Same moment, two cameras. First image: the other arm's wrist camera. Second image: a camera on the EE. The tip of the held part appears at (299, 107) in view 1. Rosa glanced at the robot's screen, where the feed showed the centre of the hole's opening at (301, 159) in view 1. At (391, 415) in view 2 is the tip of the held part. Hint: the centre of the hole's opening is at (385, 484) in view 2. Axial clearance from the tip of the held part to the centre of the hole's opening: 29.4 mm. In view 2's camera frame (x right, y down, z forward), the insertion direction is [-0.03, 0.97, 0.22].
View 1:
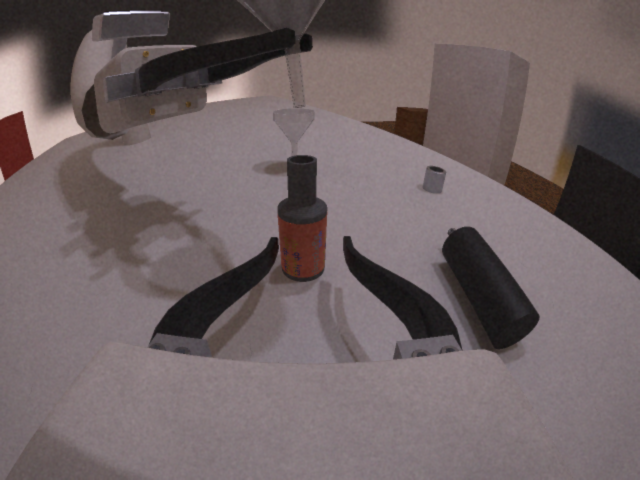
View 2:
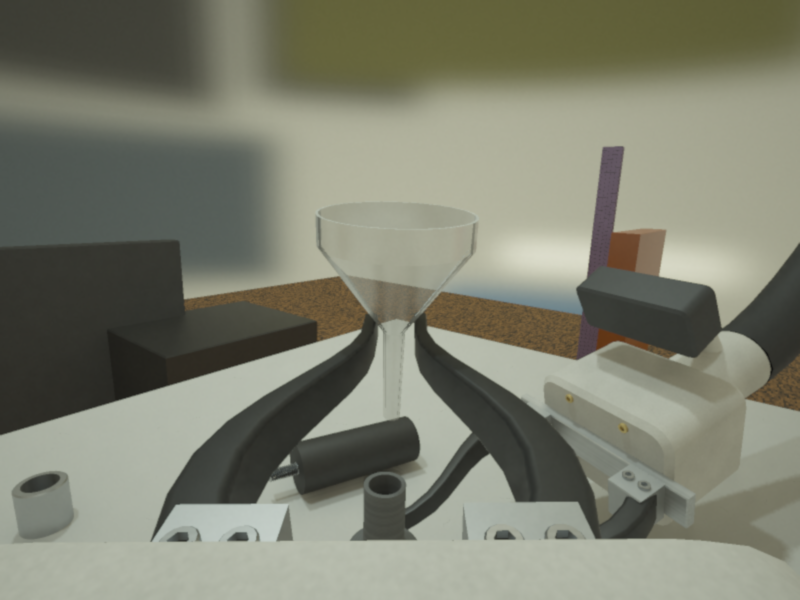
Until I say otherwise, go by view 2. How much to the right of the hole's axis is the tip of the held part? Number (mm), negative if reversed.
2
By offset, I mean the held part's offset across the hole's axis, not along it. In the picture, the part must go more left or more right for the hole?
More left
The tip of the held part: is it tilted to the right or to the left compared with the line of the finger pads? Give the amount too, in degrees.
left, 3.2°
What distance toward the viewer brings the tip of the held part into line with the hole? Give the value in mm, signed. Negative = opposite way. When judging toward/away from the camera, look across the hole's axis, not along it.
0
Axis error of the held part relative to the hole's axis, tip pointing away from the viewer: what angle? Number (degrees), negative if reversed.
8.0
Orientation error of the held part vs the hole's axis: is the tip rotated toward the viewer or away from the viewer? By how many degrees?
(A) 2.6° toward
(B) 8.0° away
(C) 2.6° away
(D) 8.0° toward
B
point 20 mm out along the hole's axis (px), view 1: (301, 124)
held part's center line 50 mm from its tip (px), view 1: (288, 15)
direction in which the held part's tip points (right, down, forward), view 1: [0.11, 0.86, 0.50]
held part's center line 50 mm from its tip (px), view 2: (395, 290)
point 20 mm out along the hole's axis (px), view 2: (386, 438)
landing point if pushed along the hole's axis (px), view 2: (389, 484)
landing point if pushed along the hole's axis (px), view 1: (300, 160)
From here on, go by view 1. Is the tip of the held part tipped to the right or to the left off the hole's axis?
right
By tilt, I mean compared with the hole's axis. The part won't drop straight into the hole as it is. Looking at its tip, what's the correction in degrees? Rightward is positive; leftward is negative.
-7.0°
